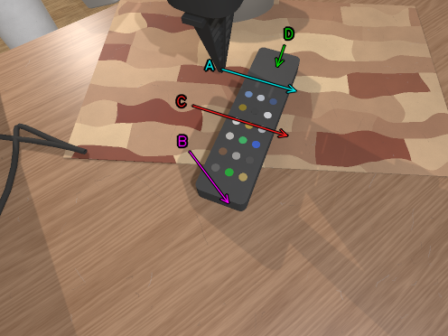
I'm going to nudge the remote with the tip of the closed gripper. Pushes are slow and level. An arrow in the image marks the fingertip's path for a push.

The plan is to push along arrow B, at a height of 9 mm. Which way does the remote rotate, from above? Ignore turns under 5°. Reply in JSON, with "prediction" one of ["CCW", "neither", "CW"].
{"prediction": "CCW"}

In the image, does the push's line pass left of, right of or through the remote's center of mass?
Left of it

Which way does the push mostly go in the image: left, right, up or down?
down
